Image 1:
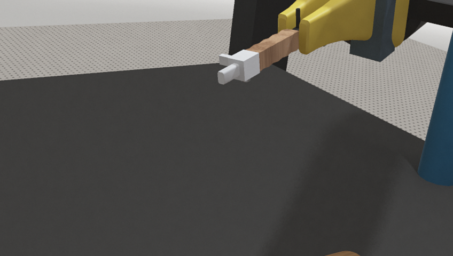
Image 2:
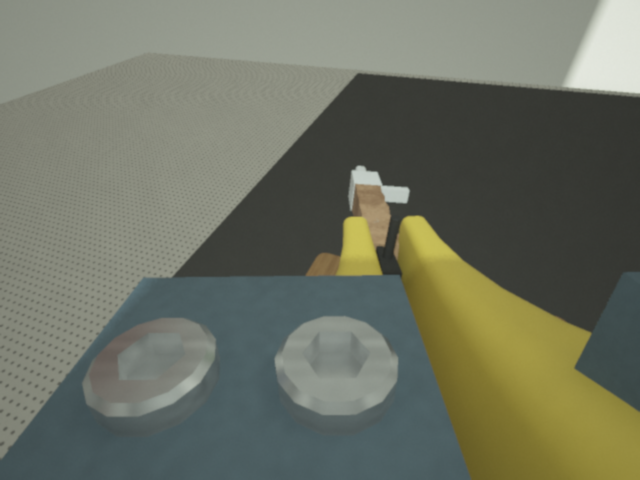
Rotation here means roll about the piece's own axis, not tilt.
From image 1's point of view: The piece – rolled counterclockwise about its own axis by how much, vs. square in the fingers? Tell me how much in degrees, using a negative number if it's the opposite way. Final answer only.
5
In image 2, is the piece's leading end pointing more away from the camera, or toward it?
away
